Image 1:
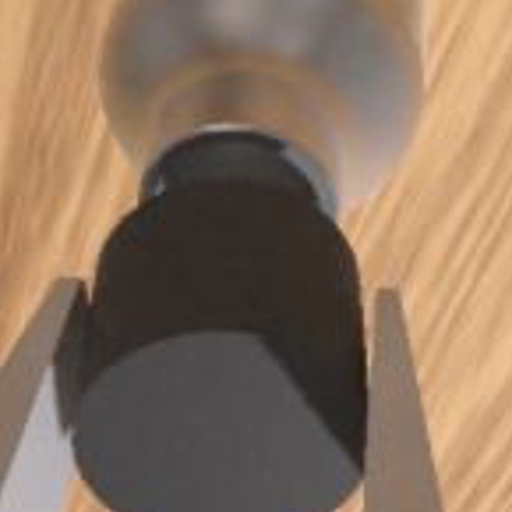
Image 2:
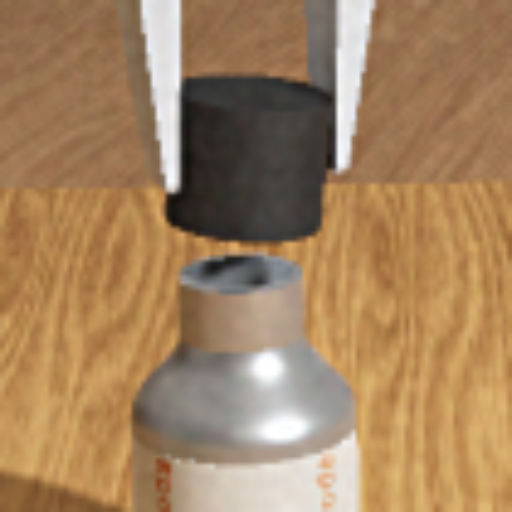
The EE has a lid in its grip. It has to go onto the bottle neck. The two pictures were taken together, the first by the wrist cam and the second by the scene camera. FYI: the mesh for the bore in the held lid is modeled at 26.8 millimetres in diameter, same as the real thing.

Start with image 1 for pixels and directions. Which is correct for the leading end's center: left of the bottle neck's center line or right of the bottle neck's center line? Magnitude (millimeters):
0.5 mm right
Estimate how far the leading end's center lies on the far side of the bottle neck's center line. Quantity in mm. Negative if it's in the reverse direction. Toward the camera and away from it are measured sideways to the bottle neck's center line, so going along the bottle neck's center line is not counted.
2.7
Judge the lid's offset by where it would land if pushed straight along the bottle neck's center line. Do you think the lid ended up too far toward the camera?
No
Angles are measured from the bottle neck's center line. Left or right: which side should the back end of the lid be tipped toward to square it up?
Left
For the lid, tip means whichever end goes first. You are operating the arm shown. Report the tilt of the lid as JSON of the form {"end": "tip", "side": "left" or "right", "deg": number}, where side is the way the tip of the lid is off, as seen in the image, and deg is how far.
{"end": "tip", "side": "left", "deg": 5}
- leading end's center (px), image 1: (228, 287)
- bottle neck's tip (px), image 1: (238, 212)
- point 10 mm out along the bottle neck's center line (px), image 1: (229, 261)
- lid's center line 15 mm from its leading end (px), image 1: (226, 371)
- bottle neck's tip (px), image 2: (240, 271)
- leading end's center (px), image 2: (243, 221)
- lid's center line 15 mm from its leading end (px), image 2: (248, 149)
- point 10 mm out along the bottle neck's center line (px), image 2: (239, 224)
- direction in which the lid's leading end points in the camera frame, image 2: [-0.08, 0.98, 0.17]
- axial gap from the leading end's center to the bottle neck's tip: 11.3 mm
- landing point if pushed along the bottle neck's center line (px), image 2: (244, 275)
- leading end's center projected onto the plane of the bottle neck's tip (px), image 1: (239, 230)
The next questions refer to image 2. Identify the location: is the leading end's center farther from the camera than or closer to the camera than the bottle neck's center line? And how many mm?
2.7 mm closer
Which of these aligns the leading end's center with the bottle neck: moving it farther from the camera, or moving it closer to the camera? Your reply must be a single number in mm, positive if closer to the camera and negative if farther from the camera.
-2.7
